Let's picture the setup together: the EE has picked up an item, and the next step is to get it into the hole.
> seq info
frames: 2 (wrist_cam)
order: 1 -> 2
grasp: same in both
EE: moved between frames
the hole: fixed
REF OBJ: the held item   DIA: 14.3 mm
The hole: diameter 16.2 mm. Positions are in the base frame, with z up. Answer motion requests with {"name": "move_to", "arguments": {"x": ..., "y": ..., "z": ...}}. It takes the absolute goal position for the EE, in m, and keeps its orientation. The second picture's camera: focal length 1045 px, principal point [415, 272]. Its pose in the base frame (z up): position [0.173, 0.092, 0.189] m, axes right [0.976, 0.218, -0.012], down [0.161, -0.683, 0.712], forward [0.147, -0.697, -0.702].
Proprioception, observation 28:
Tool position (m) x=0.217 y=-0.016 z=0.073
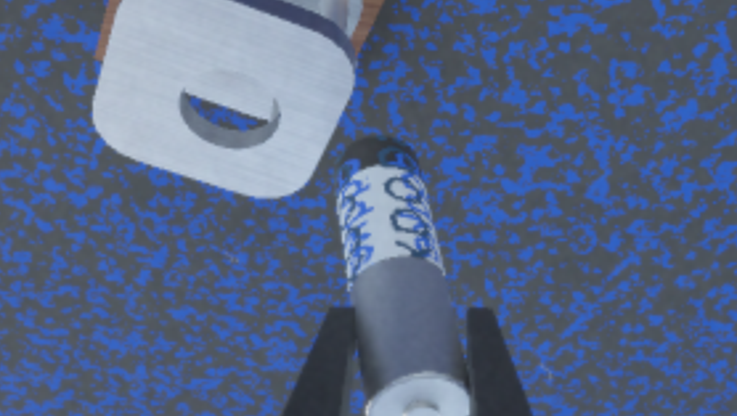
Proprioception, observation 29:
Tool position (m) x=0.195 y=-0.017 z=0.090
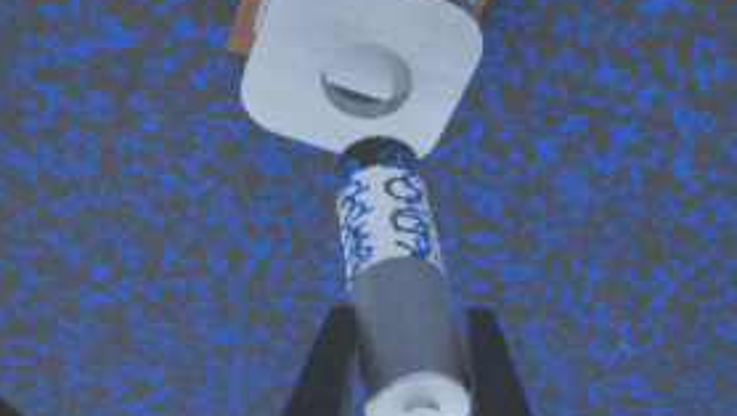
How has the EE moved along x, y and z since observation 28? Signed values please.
x=-0.022 y=-0.001 z=0.017
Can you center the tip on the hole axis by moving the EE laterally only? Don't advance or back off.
{"name": "move_to", "arguments": {"x": 0.192, "y": -0.014, "z": 0.090}}
